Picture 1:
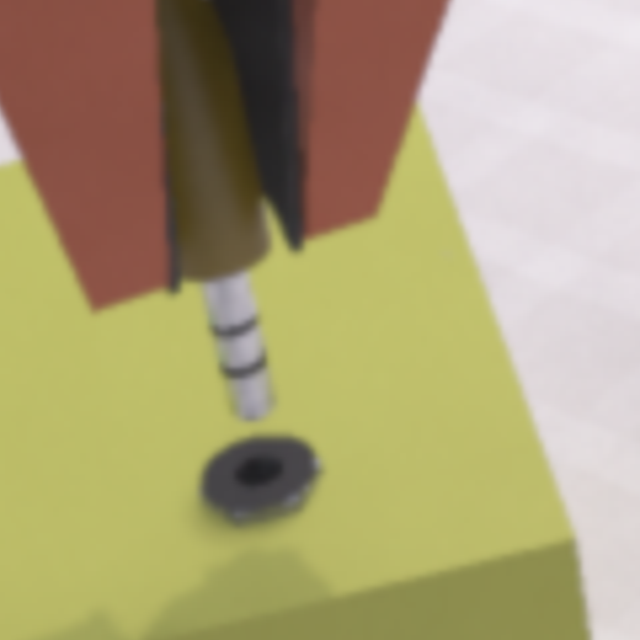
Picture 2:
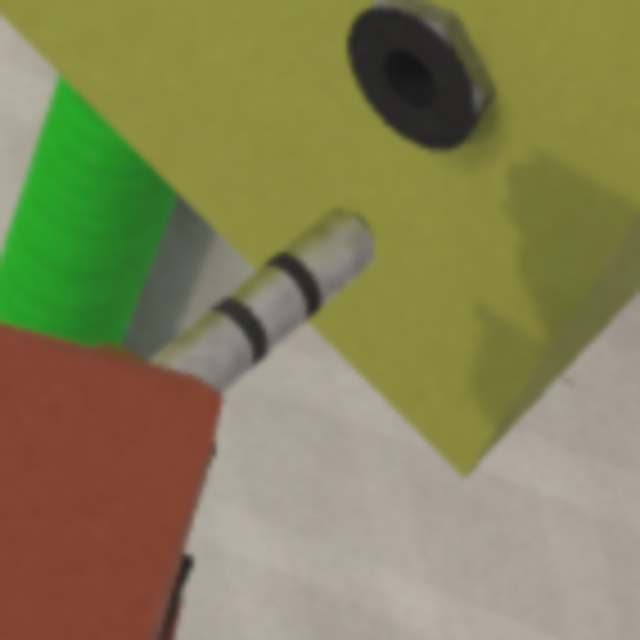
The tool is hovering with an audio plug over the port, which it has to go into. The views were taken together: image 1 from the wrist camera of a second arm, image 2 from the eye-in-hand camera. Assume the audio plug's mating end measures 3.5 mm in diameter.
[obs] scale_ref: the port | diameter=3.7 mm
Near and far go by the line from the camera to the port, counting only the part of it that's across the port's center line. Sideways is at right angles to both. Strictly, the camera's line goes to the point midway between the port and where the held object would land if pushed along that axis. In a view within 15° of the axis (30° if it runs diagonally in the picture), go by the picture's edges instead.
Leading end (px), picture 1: [254, 411]
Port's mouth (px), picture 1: [259, 471]
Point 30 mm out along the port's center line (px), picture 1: [182, 138]
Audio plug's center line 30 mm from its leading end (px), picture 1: [170, 51]
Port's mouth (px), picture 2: [410, 78]
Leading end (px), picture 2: [357, 231]
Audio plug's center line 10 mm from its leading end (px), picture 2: [206, 360]
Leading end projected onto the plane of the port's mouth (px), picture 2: [472, 126]
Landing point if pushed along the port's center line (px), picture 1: [276, 504]
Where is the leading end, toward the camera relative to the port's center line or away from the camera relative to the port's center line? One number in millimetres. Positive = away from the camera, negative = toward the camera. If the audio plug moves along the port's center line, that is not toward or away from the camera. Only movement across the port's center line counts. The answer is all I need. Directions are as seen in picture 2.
-1.6
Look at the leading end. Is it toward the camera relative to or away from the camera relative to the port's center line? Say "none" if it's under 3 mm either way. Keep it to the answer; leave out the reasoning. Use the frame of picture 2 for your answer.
none
